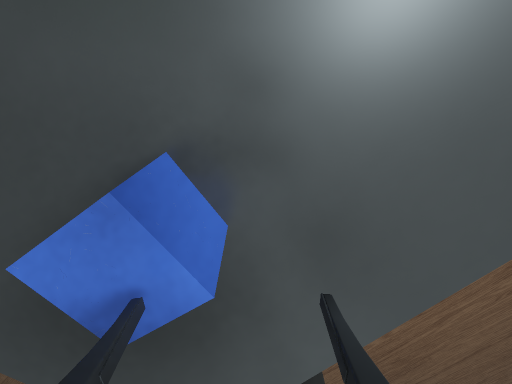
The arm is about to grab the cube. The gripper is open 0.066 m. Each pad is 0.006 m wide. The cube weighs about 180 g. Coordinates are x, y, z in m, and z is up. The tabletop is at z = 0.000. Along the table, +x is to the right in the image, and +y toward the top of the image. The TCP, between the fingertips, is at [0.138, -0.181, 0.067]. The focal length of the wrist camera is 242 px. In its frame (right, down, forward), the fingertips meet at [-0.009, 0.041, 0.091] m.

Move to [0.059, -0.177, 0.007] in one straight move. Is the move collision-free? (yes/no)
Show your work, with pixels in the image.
Path of the gripper's tip: [232, 300] to [108, 214]
Height above the table: 0.067 m to 0.007 m
After 0.015 m, a finger hits the cube at [121, 278].
Answer: no
